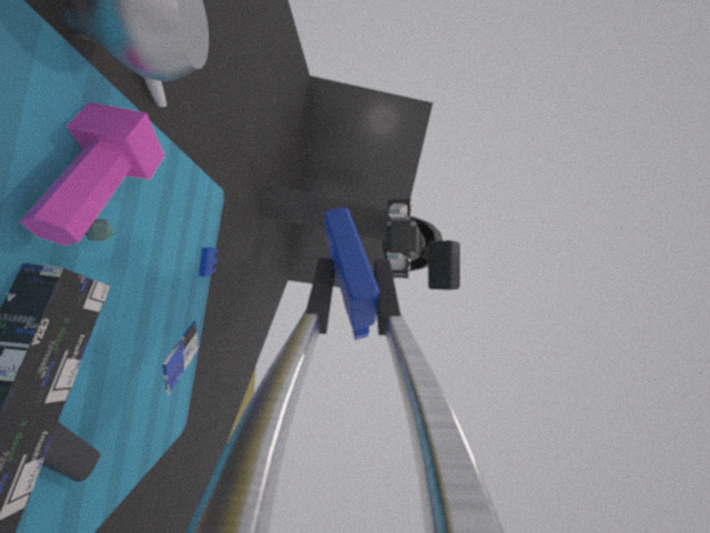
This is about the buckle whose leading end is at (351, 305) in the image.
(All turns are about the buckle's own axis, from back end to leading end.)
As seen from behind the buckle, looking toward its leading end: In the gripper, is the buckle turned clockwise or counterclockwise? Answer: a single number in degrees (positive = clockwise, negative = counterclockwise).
-17
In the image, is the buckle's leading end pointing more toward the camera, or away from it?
away
